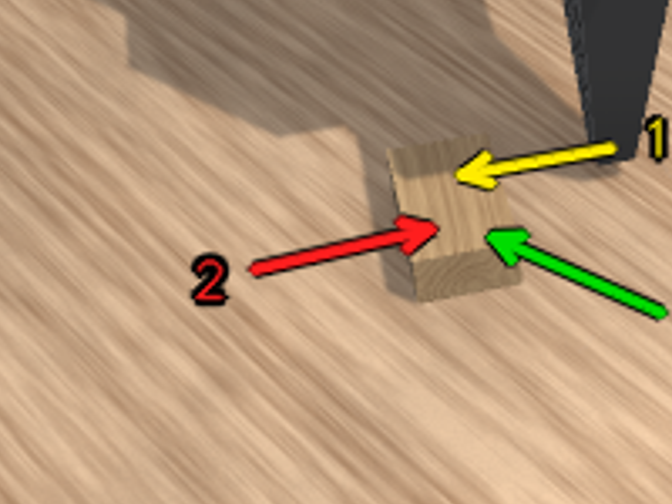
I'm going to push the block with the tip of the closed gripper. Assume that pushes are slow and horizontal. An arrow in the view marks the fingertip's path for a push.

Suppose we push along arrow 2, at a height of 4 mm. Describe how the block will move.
It slides along with almost no turn.
